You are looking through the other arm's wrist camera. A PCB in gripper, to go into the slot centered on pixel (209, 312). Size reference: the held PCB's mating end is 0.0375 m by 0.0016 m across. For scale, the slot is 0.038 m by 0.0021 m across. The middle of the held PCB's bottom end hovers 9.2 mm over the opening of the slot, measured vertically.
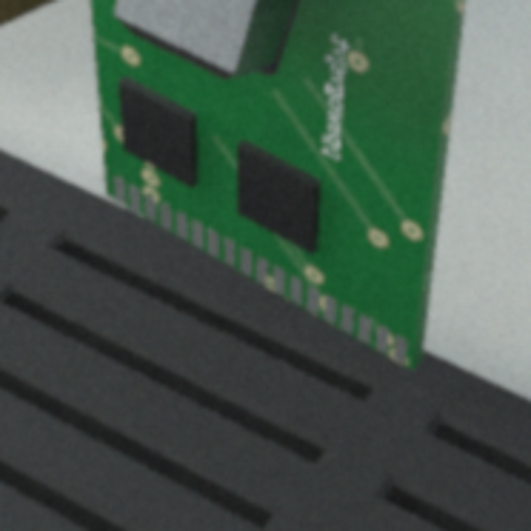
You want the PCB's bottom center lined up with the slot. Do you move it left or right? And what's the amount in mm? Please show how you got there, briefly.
Bottom at (257, 274), slot at (209, 312)
Gap along the axis ≈ 9.2 mm
Pushed straight in, it lands at (251, 337)
Its miss has a component of 43.9 px right
Scale that way ≈ 9.75 px/mm
Offset = 43.9 / 9.75 = 4.5 mm
So: Left, 4.5 mm
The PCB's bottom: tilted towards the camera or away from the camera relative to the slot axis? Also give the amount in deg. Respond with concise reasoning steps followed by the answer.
If it were straight, the PCB would be seen about 45° from end-on
It's seen about 40° from end-on
Its upper end leans 45 - 40 = 5° towards the camera, so its bottom points away from the camera
So: Away, 5°
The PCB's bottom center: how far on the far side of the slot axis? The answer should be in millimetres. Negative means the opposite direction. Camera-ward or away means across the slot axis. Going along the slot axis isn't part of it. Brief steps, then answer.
Bottom at (257, 274), slot at (209, 312)
Gap along the axis ≈ 9.2 mm
Pushed straight in, it lands at (251, 337)
Its miss has a component of 22.1 px towards the camera
Scale that way ≈ 7.03 px/mm
Offset = 22.1 / 7.03 = 3.1 mm
So: -3.1
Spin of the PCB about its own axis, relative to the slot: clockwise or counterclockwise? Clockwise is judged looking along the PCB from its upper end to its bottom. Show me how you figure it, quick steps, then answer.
Across its bottom, its midline runs from (111, 191) to (417, 365)
Matched to the slot, that would run from (101, 201) to (426, 354)
So it's rolled about 5° clockwise
So: Clockwise
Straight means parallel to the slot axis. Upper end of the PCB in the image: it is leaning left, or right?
left
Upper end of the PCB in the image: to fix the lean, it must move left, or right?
right
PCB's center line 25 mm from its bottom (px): (259, 94)
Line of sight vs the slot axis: 44°
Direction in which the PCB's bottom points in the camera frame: [0.09, 0.61, 0.78]
